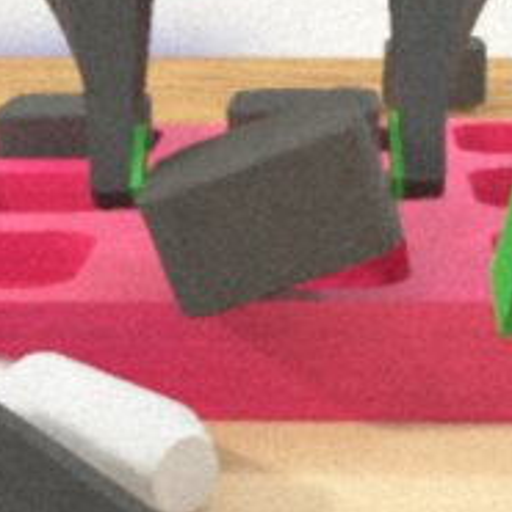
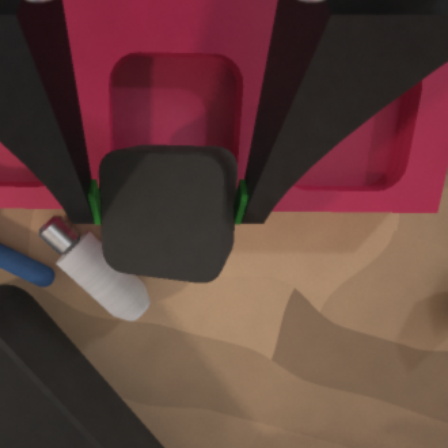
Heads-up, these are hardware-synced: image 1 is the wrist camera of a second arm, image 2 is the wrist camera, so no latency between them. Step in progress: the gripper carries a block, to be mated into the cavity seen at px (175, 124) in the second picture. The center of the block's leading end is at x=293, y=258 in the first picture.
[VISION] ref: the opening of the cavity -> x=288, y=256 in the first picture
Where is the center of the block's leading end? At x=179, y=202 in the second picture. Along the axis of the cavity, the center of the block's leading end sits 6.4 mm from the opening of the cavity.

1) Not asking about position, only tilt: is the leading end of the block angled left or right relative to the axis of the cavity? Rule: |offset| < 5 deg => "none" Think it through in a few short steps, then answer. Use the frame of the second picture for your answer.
Leading end at x=179, y=202
20 mm back along its center line: x=160, y=216
If it were straight, that would be at x=183, y=217
The difference has a component of 23.0 px left
At about 3.42 px/mm, that's 23.0 / 3.42 = 6.7 mm
Its back end leans asin(6.7 / 20) = 20° that way, so its leading end points right
=> Right

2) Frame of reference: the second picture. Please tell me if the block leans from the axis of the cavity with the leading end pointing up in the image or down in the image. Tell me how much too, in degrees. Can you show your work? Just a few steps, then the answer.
Leading end at x=179, y=202
20 mm back along its center line: x=160, y=216
If it were straight, that would be at x=183, y=217
The difference has a component of 0.2 px down in the image
At about 3.32 px/mm, that's 0.2 / 3.32 = 0.1 mm
Its back end leans asin(0.1 / 20) = 0° that way
=> 0 deg

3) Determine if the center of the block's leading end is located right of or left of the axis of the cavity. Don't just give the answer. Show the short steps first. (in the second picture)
Leading end at x=179, y=202, cavity at x=175, y=124
Gap along the axis ≈ 6.4 mm
Pushed straight in, it lands at x=178, y=198
Its miss has a component of 3.5 px right
Scale that way ≈ 2.89 px/mm
Offset = 3.5 / 2.89 = 1.2 mm
=> Right

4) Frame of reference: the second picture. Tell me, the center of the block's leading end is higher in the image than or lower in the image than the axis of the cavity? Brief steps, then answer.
Leading end at x=179, y=202, cavity at x=175, y=124
Gap along the axis ≈ 6.4 mm
Pushed straight in, it lands at x=178, y=198
Its miss has a component of 74.7 px down in the image
Scale that way ≈ 2.92 px/mm
Offset = 74.7 / 2.92 = 25.6 mm
=> Lower
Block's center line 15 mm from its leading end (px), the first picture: x=262, y=177
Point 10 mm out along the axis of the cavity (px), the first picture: x=288, y=204
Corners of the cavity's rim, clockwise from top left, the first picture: x=182, y=229, x=404, y=228, x=413, y=288, x=157, y=289
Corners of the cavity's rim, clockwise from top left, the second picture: x=108, y=51, x=245, y=54, x=236, y=189, x=110, y=188
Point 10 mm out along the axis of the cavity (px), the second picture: x=177, y=124
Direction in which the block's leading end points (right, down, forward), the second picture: [0.31, -0.27, 0.91]
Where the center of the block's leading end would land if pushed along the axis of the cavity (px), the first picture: x=293, y=294

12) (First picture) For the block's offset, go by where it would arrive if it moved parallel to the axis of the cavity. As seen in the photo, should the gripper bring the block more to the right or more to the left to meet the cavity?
It should bring it more to the left.
